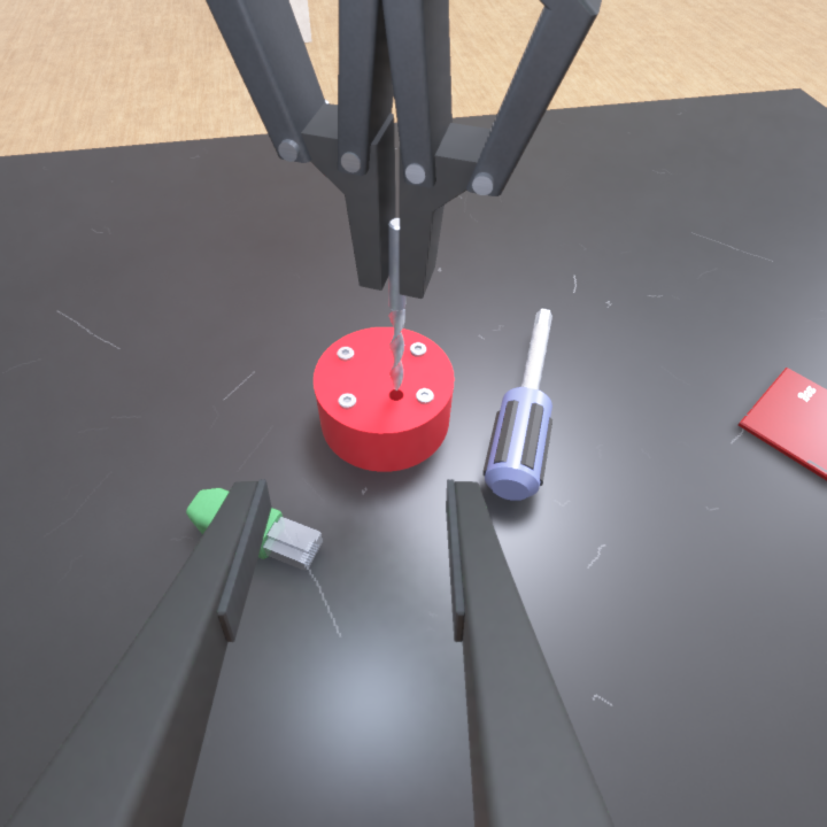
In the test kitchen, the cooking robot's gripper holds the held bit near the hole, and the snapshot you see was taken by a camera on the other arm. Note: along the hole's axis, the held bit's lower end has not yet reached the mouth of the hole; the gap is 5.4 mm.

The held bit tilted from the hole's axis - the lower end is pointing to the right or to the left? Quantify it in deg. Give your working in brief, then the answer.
Lower end at (396, 385)
50 mm back along its center line: (397, 262)
If it were straight, that would be at (395, 268)
The difference has a component of 2.2 px to the right
At about 3.59 px/mm, that's 2.2 / 3.59 = 0.6 mm
Its top leans asin(0.6 / 50) = 1° that way, so its lower end points to the left
=> Left, 1 deg
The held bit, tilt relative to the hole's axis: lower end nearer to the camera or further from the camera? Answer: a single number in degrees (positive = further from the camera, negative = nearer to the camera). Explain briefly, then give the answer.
If it were straight, the held bit would be seen about 40° from end-on
It's seen about 43° from end-on
Its top leans 43 - 40 = 3° further from the camera, so its lower end points nearer to the camera
=> -3
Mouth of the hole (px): (396, 394)
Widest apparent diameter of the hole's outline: 15 px
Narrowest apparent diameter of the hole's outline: 12 px
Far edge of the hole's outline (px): (396, 389)
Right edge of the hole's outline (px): (403, 394)
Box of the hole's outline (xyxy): [388, 389, 403, 400]
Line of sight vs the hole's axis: 39 deg
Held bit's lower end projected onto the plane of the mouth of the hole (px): (396, 394)
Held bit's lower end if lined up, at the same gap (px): (396, 385)
